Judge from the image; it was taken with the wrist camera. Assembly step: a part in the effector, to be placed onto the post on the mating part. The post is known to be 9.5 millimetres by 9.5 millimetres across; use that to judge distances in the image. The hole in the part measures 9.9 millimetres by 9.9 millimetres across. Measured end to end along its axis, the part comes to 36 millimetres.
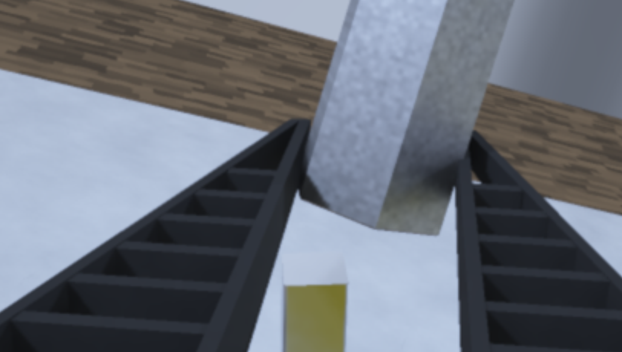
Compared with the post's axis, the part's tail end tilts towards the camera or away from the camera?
away
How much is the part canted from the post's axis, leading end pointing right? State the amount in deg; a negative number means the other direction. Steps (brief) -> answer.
Leading end at x=364, y=207
30 mm back along its center line: x=427, y=5
If it were straight, that would be at x=373, y=2
The difference has a component of 57.6 px right
At about 7.39 px/mm, that's 57.6 / 7.39 = 7.8 mm
Its tail end leans asin(7.8 / 30) = 15° that way, so its leading end points left
Answer: -15
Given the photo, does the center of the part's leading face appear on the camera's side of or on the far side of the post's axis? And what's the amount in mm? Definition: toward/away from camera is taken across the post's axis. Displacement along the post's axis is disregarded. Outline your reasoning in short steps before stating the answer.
Leading end at x=364, y=207, post at x=314, y=268
Gap along the axis ≈ 12.4 mm
Pushed straight on, it lands at x=361, y=283
Its miss has a component of 14.4 px towards the camera
Scale that way ≈ 3.49 px/mm
Offset = 14.4 / 3.49 = 4.1 mm
Answer: camera's side, 4.1 mm
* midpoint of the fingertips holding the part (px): x=382, y=138
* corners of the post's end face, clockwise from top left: x=281, y=253, x=342, y=251, x=348, y=283, x=283, y=285
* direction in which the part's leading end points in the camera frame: [-0.30, 0.95, 0.10]
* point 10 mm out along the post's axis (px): x=315, y=208
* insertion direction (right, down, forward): [-0.05, 0.94, 0.34]
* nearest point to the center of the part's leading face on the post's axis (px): x=315, y=193
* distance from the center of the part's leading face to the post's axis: 8.2 mm
